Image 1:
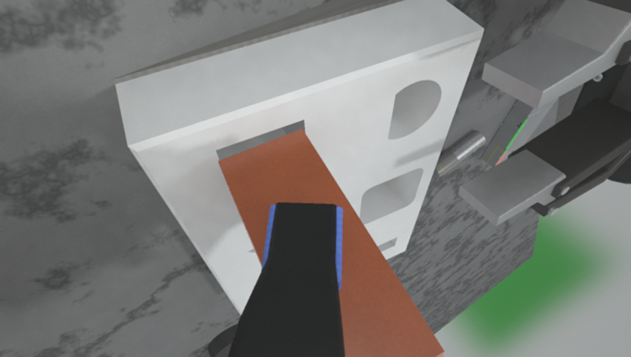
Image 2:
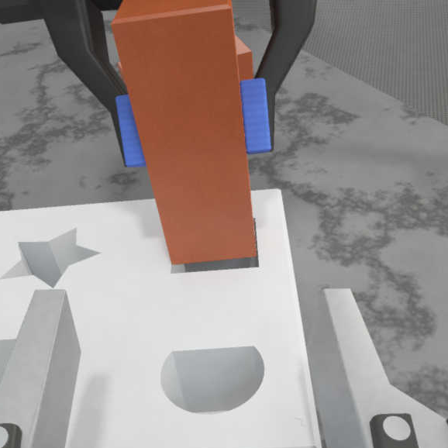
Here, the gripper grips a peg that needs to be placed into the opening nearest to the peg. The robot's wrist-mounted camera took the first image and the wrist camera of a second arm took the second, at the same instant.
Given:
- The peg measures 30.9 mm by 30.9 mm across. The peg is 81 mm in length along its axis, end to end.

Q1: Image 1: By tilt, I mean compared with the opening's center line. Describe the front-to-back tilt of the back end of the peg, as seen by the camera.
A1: Leaning away from the camera

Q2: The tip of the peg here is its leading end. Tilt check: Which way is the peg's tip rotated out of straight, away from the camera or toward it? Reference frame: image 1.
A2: The tip is rotated 2° toward the camera.

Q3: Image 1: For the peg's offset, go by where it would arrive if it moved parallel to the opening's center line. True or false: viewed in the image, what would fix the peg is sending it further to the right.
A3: True

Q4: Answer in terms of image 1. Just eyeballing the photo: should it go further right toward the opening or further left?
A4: It should go further right.
